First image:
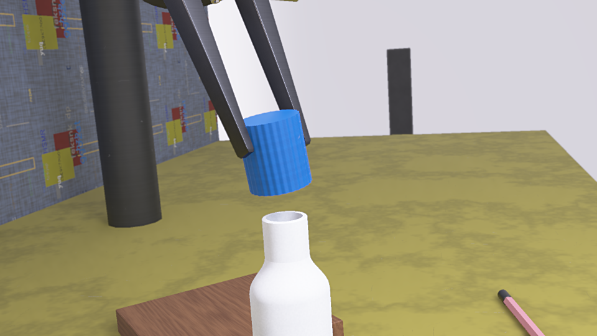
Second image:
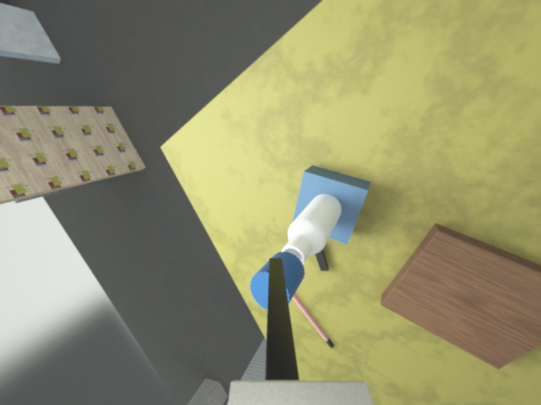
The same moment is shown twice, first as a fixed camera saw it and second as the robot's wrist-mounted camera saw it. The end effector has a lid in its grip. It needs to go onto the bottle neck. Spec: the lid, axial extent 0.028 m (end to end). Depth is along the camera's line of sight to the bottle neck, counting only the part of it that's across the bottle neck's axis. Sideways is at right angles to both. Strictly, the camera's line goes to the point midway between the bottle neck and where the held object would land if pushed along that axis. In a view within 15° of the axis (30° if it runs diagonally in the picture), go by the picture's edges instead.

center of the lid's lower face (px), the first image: x=280, y=185
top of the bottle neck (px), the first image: x=284, y=216
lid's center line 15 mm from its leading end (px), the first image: x=273, y=149
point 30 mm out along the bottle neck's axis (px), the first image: x=279, y=142
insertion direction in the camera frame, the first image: [0.07, 0.98, 0.18]
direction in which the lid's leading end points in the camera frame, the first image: [0.18, 0.95, 0.26]
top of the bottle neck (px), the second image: x=292, y=257
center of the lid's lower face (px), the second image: x=287, y=268
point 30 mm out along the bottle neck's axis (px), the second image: x=274, y=284
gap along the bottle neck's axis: 12.8 mm
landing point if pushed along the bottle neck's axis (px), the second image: x=294, y=257
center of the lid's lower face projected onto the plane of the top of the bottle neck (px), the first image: x=283, y=216

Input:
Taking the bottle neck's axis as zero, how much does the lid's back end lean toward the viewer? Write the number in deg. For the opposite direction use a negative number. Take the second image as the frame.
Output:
8

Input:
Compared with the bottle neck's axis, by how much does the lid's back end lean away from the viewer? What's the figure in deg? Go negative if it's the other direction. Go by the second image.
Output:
-8
